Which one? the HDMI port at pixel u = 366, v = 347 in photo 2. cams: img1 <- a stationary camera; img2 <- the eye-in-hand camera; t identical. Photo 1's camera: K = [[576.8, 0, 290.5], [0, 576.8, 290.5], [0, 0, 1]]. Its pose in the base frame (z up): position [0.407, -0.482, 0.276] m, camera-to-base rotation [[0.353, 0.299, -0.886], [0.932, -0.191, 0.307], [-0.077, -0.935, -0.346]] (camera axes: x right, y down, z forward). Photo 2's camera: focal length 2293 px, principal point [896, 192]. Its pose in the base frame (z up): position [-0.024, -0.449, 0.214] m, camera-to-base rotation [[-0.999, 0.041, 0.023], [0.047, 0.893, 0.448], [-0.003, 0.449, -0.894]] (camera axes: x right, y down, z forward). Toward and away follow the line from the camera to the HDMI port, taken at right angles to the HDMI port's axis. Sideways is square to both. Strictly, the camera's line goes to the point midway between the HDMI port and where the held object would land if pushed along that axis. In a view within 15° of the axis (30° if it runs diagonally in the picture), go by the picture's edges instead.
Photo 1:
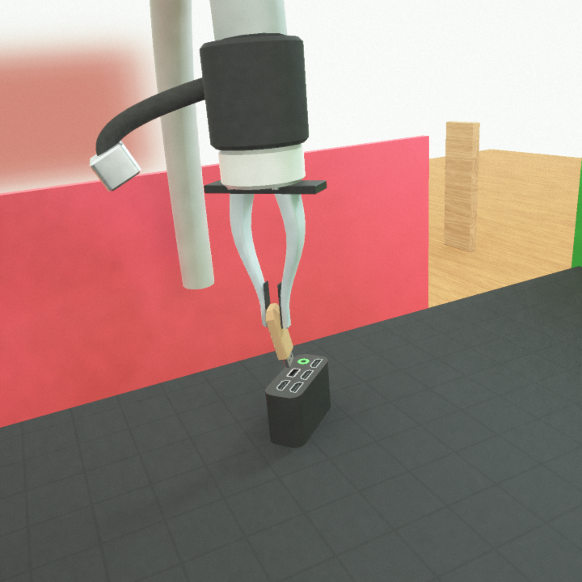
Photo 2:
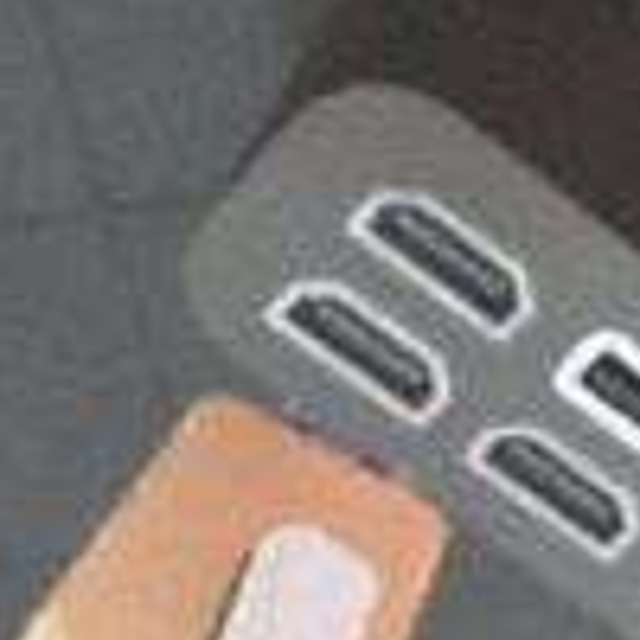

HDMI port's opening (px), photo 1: [296, 387]
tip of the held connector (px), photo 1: [289, 363]
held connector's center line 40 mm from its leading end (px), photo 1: [274, 318]
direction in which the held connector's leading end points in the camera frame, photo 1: [0.27, 0.89, 0.37]
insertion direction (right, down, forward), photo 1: [0.08, 0.93, 0.35]
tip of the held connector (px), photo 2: [333, 448]
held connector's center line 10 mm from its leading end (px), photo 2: [304, 500]
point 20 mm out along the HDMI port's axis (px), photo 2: [312, 479]
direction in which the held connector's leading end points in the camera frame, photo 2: [-0.03, -0.27, 0.96]
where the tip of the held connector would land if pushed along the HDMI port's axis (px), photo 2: [388, 312]
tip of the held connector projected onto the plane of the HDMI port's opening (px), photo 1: [291, 386]
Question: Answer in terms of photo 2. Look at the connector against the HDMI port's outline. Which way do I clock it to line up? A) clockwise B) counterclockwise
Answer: A
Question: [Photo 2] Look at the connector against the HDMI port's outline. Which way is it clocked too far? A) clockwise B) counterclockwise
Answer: B
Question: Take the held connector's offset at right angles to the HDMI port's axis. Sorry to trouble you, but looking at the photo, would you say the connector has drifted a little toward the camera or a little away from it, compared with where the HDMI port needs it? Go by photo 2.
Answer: toward
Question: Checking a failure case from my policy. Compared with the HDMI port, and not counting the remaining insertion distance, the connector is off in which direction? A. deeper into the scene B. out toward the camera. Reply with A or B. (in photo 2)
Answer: B
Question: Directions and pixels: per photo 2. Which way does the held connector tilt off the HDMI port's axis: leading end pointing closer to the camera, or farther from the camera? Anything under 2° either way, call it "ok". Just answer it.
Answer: farther
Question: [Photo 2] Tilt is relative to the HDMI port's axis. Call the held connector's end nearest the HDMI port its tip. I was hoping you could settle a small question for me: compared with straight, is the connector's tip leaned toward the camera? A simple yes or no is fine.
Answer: No
